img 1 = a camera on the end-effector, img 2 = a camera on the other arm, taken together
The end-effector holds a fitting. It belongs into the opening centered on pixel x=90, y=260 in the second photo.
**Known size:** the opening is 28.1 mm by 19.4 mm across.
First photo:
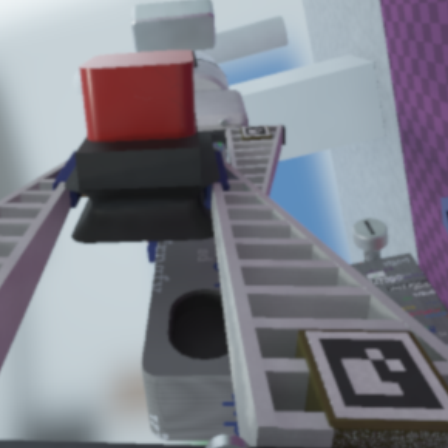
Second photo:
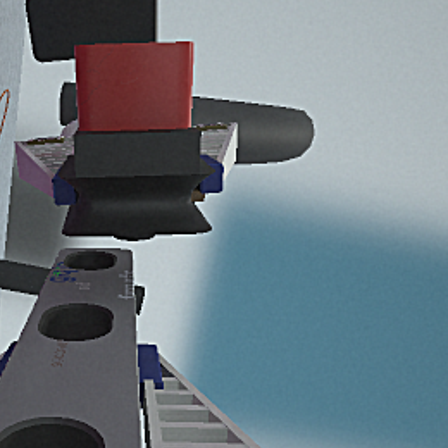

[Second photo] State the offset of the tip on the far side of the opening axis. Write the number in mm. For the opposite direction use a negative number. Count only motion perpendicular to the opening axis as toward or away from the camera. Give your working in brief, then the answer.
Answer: The second photo: tip at x=133, y=232, opening at x=90, y=260
The first photo: tip at x=151, y=218, opening at x=204, y=320
Let g be the gap along the axis, d the offset away from the second photo's camera, and s the offset to the right in the second photo
s ≈ 15.8 mm
In the second photo it looks 9.3 mm out along the axis: 0.97 g + 0.26 d - 0.01 s = 9.3
In the first photo it looks 34.4 mm out along the axis: 0.76 g - 0.65 d + 0.01 s = 34.4
Solving: g = 18.2 mm, d = -31.4 mm
Answer: -31.4
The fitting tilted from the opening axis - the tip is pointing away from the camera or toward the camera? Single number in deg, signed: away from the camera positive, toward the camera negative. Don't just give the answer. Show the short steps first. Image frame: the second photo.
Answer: If it were straight, the fitting would be seen about 78° from end-on
It's seen about 75° from end-on
Its back end leans 78 - 75 = 3° toward the camera, so its tip points away from the camera
Answer: 3
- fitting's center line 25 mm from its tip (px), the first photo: x=146, y=149
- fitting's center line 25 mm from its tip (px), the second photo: x=133, y=154
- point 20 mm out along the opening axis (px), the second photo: x=90, y=210
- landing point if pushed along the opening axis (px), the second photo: x=132, y=283
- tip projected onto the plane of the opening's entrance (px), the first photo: x=156, y=262
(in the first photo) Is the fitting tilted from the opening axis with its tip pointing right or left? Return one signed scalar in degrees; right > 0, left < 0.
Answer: -2
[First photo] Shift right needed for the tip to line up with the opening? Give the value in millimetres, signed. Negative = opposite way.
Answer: 13.4
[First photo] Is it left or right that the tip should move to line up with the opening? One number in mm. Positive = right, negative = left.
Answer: 13.4
